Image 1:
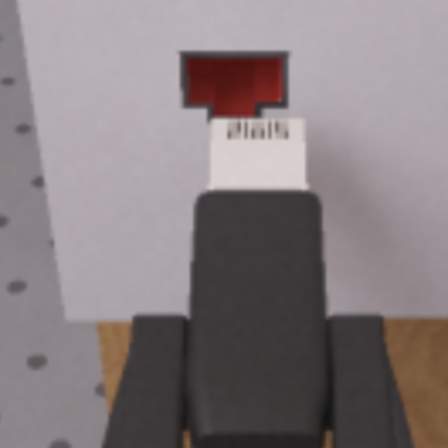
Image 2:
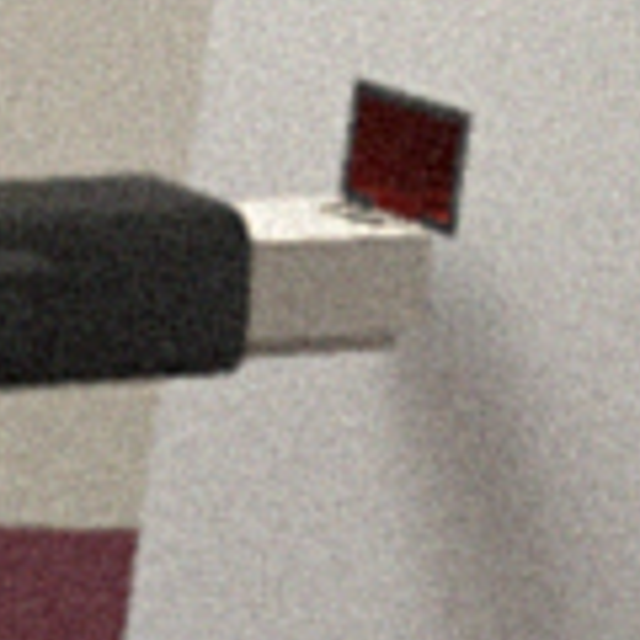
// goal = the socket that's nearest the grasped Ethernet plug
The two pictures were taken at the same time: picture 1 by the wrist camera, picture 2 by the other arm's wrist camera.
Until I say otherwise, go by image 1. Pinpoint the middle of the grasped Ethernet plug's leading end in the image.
[257, 136]
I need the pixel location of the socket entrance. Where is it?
[234, 80]
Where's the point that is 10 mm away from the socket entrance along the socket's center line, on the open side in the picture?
[235, 126]
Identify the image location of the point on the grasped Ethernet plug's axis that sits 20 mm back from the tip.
[257, 251]
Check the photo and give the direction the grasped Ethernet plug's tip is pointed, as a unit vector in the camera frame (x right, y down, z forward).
[0.00, -0.72, 0.69]
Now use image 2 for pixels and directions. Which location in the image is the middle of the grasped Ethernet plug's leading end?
[382, 261]
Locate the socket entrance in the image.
[404, 156]
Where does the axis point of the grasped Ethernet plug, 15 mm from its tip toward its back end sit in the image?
[194, 272]
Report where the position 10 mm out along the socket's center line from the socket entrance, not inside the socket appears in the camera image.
[284, 148]
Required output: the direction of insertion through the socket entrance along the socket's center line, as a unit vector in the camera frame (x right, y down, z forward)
[0.91, 0.11, 0.41]
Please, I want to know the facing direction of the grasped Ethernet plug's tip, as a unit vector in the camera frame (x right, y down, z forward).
[0.92, 0.01, 0.38]
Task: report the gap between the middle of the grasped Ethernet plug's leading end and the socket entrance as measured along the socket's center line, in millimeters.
3
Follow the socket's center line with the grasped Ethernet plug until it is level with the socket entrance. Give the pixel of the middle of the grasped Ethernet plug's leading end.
[415, 263]
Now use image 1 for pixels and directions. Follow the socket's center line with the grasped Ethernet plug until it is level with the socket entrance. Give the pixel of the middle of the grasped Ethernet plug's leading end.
[257, 124]
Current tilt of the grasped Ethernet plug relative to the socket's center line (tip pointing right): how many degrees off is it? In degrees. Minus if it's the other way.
1
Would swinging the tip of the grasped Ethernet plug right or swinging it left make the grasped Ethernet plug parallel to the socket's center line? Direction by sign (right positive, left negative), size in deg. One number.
-1
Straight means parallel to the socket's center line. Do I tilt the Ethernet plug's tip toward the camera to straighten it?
No.
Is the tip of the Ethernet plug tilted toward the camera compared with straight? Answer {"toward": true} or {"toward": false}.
{"toward": true}
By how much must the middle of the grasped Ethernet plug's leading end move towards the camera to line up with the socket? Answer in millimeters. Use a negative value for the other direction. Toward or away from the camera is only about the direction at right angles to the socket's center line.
7
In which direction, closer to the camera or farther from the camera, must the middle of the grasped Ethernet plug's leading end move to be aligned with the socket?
closer
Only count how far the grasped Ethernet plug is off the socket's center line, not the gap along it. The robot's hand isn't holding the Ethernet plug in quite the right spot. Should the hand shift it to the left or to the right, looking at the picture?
It should shift it to the left.
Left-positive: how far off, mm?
-3 mm
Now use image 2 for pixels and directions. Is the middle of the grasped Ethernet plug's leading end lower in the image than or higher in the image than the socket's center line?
lower
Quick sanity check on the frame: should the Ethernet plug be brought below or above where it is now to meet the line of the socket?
Above
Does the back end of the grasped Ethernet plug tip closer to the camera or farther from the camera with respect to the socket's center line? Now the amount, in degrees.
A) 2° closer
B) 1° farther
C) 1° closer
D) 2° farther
D
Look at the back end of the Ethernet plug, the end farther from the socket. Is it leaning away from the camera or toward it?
Away
